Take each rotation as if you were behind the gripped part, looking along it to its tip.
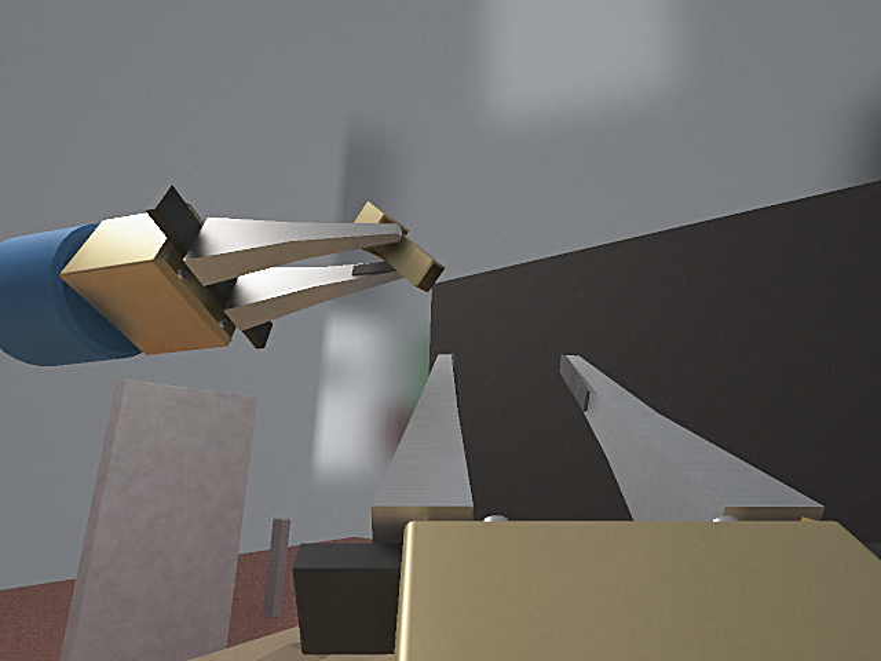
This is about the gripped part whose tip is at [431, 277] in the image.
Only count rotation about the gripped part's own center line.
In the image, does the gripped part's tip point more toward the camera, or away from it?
toward

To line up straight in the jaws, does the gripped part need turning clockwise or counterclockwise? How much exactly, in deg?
31° counterclockwise
